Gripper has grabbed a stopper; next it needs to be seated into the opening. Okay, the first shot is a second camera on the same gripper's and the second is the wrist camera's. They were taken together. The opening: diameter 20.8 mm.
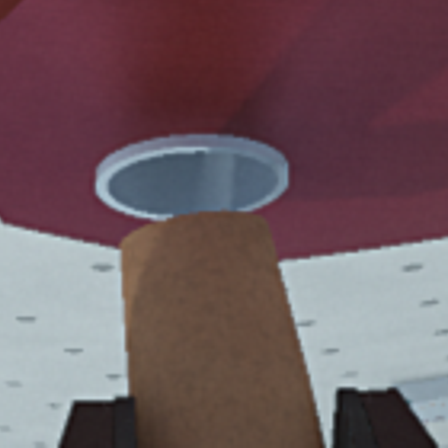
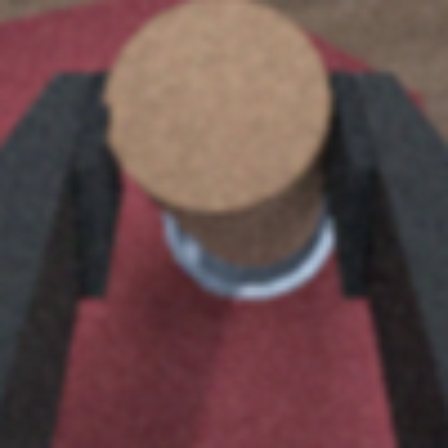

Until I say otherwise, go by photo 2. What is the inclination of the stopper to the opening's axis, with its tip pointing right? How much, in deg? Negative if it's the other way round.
7
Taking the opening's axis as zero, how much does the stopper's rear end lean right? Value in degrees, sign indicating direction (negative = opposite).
-7
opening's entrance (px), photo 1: (192, 186)
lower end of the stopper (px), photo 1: (194, 239)
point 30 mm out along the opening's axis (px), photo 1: (200, 423)
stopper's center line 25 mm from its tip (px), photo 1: (227, 438)
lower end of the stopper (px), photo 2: (252, 198)
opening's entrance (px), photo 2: (250, 211)
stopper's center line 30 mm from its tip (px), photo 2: (225, 127)
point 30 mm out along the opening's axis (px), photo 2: (257, 146)
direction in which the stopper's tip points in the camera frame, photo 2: [0.11, 0.41, 0.90]
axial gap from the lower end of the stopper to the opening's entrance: 7 mm
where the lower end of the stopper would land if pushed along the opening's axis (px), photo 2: (250, 211)
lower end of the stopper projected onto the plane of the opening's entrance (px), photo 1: (192, 186)
